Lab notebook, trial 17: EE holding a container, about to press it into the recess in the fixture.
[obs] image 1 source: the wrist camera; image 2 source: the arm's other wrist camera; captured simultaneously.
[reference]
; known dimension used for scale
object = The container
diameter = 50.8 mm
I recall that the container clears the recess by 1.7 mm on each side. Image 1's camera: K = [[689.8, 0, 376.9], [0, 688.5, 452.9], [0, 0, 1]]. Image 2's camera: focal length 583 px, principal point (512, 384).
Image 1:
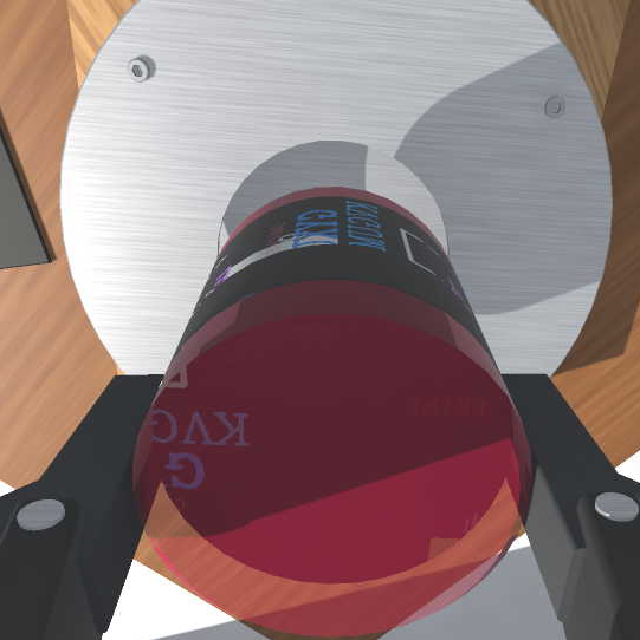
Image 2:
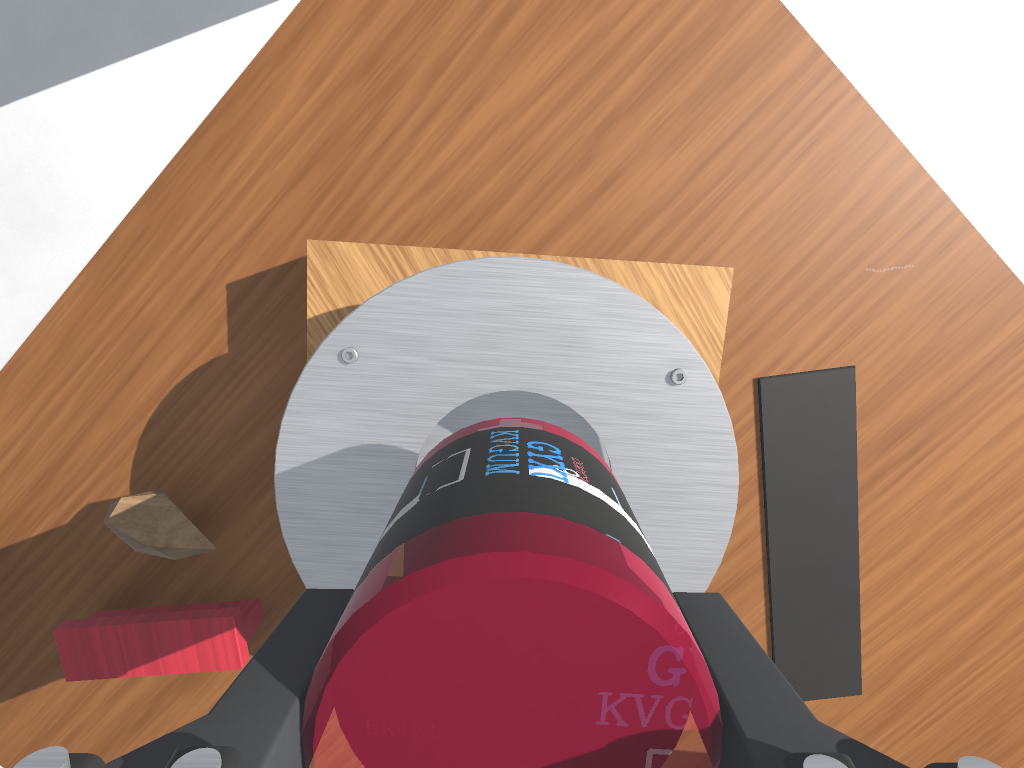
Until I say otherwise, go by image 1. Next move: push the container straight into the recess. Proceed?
No. Shift the container 1.6 mm toward the camera. Then slide it straight in.
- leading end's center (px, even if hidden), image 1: (334, 314)
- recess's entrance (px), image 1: (334, 265)
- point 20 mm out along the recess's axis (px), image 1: (334, 295)
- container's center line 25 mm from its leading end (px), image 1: (335, 368)
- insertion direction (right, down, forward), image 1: [-0.05, -0.55, 0.83]
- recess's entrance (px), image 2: (513, 488)
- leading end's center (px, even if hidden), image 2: (513, 523)
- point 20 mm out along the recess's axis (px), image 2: (512, 519)
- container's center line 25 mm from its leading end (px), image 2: (512, 581)
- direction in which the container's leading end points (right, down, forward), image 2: [0.00, -0.19, 0.98]
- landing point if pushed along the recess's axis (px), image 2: (513, 482)
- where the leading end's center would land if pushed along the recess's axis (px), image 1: (334, 271)

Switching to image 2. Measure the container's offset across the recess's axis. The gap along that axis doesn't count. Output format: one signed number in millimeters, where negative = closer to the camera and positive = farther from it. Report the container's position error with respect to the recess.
-1.6

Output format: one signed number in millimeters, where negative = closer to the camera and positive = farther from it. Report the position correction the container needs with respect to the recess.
1.6
